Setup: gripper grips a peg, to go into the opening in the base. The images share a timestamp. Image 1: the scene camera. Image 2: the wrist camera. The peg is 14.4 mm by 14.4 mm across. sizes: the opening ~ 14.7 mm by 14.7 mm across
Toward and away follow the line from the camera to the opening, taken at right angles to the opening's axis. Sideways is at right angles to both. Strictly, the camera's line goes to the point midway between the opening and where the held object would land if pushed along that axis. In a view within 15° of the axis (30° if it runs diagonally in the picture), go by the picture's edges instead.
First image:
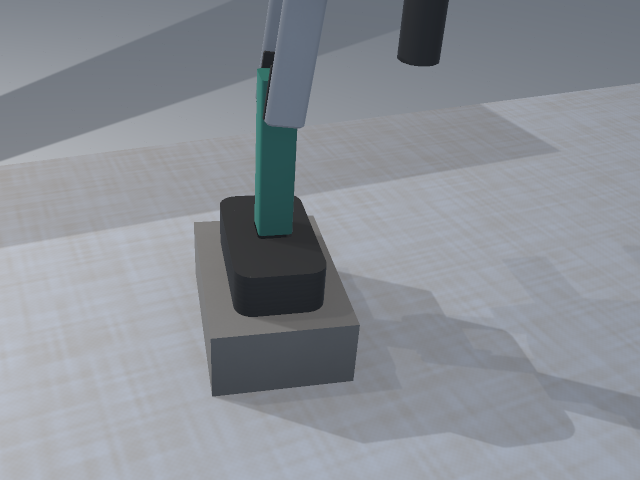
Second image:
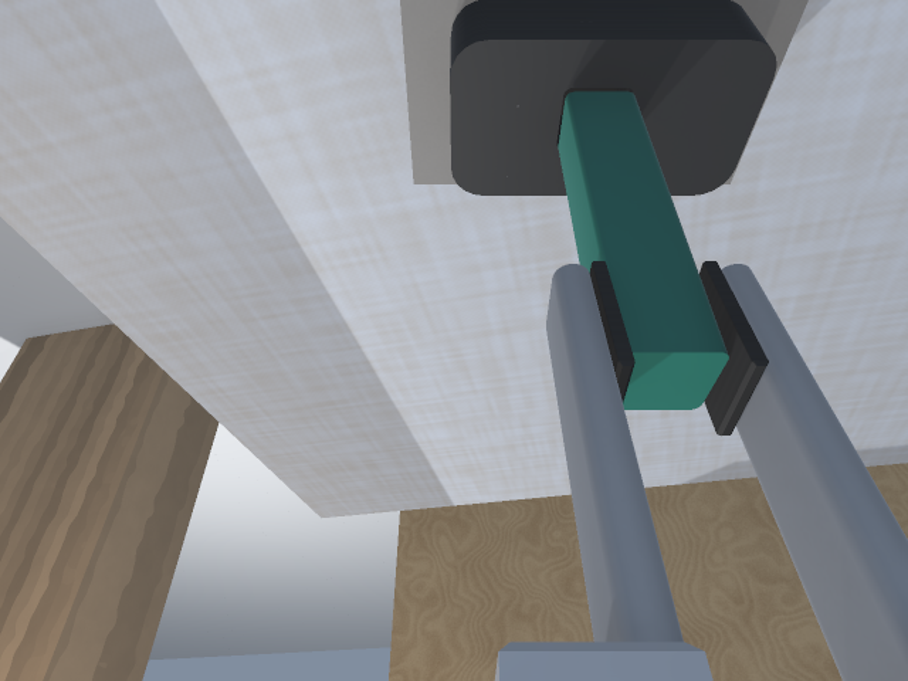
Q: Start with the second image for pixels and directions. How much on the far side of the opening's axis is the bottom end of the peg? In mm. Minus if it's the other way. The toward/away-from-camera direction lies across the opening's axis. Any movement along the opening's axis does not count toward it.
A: 0.0
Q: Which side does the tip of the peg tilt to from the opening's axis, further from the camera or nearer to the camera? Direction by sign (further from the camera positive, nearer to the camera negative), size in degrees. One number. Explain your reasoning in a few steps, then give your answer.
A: If it were straight, the peg would be seen about 34° from end-on
It's seen about 34° from end-on
Its back end leans 34 - 34 = 0°
So: 0
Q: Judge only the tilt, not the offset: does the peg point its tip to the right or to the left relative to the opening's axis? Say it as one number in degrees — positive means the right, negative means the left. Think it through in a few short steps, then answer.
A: Tip at [595, 123]
50 mm back along its center line: [640, 295]
If it were straight, that would be at [640, 295]
The difference has a component of 0.0 px to the left
At about 6.53 px/mm, that's 0.0 / 6.53 = 0.0 mm
Its back end leans asin(0.0 / 50) = 0° that way
So: 0
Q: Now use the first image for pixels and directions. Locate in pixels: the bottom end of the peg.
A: [273, 226]
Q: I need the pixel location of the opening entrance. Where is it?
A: [272, 229]
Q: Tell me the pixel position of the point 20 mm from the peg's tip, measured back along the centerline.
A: [274, 184]
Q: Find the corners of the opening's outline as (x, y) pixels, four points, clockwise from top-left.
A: [253, 221], [286, 219], [292, 236], [258, 239]
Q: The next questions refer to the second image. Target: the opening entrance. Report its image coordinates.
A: [594, 120]
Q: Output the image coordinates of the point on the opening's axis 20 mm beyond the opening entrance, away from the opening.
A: [608, 176]
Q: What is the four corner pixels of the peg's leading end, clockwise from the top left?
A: [566, 91], [636, 91], [621, 152], [557, 152]
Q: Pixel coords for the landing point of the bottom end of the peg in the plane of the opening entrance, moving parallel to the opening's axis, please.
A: [594, 119]
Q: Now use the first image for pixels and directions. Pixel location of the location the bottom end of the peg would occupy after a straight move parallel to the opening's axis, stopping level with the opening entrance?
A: [273, 229]
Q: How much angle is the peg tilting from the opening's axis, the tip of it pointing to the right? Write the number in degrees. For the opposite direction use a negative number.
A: 0
